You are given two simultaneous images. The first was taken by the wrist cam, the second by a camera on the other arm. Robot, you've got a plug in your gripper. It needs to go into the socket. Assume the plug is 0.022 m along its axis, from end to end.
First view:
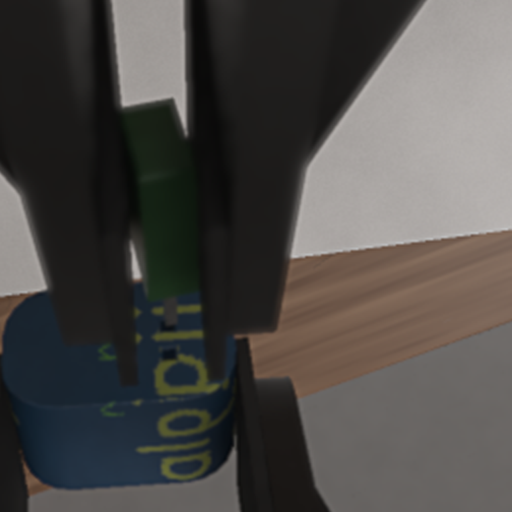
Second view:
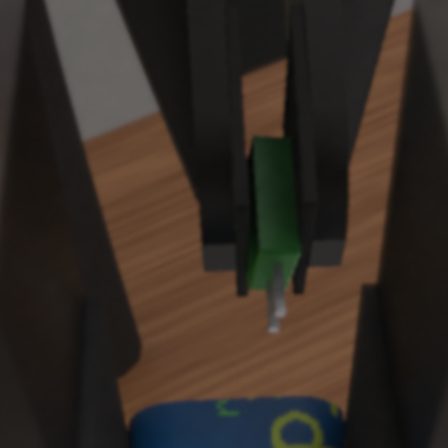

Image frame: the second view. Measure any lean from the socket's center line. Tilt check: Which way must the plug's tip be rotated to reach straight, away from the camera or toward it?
The tip must be rotated 2° toward the camera.
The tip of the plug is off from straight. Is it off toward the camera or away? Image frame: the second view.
away
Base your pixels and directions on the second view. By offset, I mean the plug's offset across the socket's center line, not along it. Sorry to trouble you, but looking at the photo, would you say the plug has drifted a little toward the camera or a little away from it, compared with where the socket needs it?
toward
